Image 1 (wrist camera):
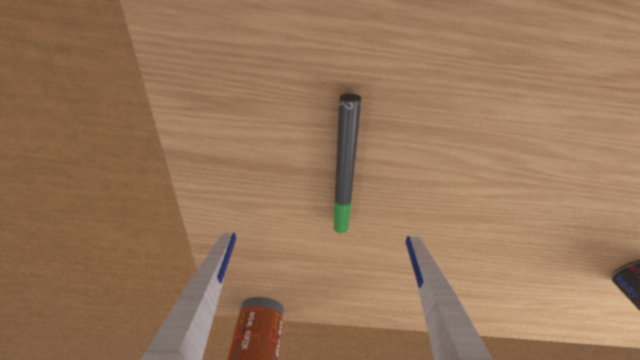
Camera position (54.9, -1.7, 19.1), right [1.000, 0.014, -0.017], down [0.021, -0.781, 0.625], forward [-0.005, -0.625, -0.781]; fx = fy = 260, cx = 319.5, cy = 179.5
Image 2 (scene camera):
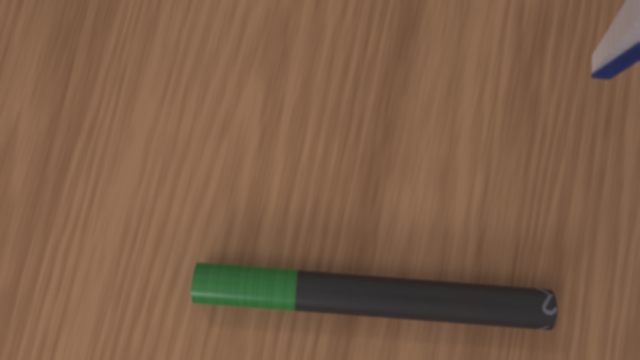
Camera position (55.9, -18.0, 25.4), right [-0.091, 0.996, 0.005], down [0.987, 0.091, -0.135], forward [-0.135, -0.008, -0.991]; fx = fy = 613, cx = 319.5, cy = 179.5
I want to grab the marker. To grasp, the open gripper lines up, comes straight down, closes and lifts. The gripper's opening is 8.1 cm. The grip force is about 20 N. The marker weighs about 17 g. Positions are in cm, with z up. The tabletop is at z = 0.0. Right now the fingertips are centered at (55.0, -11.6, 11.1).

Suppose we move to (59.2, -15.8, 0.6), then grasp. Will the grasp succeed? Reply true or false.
true
